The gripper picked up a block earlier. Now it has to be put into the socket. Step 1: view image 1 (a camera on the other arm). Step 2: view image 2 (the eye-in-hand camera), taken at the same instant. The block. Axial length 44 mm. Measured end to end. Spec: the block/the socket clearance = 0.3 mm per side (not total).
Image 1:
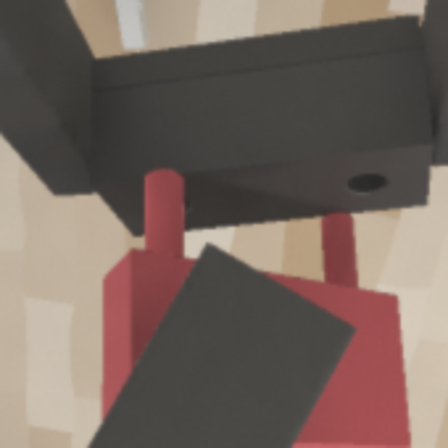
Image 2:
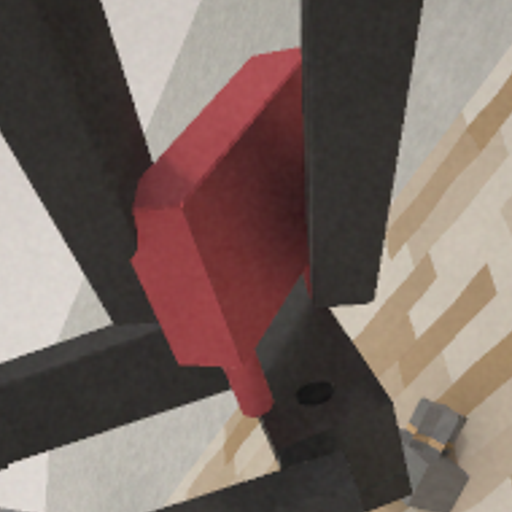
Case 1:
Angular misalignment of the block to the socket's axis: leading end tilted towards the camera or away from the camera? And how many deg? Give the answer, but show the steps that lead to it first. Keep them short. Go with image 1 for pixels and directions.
If it were straight, the block would be seen about 63° from end-on
It's seen about 63° from end-on
Its rear end leans 63 - 63 = 0°
Answer: 0°
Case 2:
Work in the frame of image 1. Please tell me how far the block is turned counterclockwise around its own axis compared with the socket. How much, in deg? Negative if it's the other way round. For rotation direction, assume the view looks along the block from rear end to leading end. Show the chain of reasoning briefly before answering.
Across its leading end, its midline runs from [146, 172] to [349, 220]
Matched to the socket, that would run from [144, 211] to [372, 185]
So it's rolled about 40° clockwise
Answer: -40
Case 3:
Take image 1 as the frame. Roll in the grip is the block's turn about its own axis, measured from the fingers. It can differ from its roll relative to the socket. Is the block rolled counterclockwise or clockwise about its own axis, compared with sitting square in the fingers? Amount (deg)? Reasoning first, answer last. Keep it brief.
Across its leading end, its midline runs from [146, 172] to [349, 220]
Square in the fingers, that would run from [138, 197] to [369, 199]
So it's rolled about 25° clockwise
Answer: 25° clockwise
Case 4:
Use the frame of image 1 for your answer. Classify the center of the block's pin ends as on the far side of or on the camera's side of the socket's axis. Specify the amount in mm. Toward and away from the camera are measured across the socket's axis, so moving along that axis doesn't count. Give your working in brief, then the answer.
Image 1: leading end at [256, 198], socket at [267, 195]
Image 2: leading end at [293, 348], socket at [288, 344]
Let g be the gap along the axis, d the offset away from image 1's camera, and s the offset to the right in image 1
s ≈ -1.9 mm
In image 1 it looks 0.4 mm out along the axis: 0.89 g + 0.46 d = 0.4
In image 2 it looks 0.5 mm across the axis (right is positive): 1.0 d + 0.05 s = 0.5
Solving: g = 0.1 mm, d = 0.6 mm
Answer: 0.6 mm to the far side
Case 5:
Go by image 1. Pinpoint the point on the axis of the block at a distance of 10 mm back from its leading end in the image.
[258, 252]
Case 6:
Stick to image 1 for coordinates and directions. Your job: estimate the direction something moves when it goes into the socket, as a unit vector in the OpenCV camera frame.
[-0.05, -0.97, 0.24]
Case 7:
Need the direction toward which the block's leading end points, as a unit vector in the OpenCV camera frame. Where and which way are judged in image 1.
[-0.05, -0.97, 0.24]
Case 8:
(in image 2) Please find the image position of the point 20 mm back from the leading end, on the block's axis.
[263, 256]
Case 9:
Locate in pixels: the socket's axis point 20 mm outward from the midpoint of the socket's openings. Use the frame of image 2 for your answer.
[259, 253]
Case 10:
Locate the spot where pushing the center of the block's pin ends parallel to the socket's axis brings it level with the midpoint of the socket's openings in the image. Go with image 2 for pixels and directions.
[293, 348]
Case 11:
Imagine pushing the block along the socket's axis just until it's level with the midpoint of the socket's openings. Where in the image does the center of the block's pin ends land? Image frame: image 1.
[256, 197]
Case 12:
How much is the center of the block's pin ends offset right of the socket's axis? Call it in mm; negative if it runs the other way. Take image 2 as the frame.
0.5
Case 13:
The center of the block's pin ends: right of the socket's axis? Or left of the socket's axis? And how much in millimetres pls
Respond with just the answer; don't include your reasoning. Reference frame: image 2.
0.5 mm right
